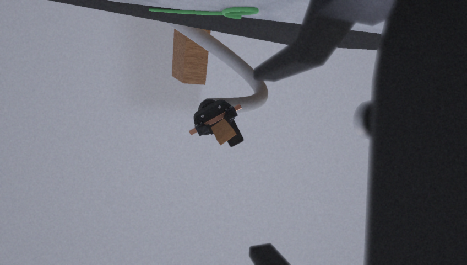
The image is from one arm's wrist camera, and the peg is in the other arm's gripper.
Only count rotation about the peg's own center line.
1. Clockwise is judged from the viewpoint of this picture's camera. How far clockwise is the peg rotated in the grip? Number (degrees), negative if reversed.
-7.0
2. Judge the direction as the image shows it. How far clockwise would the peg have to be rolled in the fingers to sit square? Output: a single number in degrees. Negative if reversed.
7.0
